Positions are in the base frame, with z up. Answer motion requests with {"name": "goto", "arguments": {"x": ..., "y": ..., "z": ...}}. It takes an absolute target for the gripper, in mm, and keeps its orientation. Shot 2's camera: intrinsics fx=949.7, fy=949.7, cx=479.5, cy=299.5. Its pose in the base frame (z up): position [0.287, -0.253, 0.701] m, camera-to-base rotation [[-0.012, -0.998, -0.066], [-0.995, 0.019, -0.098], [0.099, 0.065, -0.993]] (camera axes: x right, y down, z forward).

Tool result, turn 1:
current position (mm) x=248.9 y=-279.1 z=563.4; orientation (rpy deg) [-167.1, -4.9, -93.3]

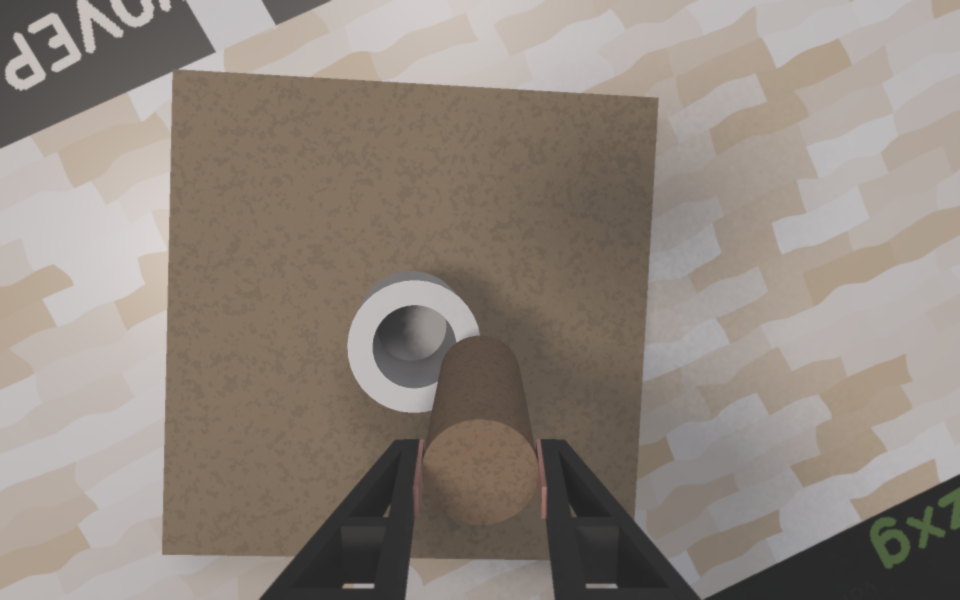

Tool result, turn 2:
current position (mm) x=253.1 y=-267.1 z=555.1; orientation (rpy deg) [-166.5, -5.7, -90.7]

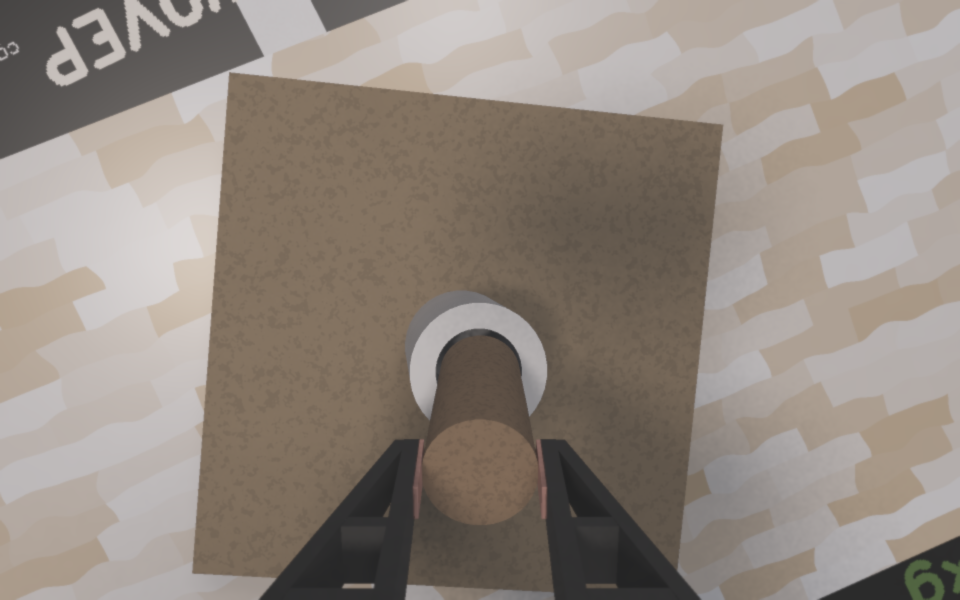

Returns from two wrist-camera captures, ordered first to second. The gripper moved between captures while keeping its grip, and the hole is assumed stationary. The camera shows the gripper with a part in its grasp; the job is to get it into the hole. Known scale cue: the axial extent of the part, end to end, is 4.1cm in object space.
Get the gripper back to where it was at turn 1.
{"name": "goto", "arguments": {"x": 248.9, "y": -279.1, "z": 563.4}}
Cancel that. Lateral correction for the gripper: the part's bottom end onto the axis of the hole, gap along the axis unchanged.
{"name": "goto", "arguments": {"x": 253.1, "y": -267.1, "z": 555.1}}
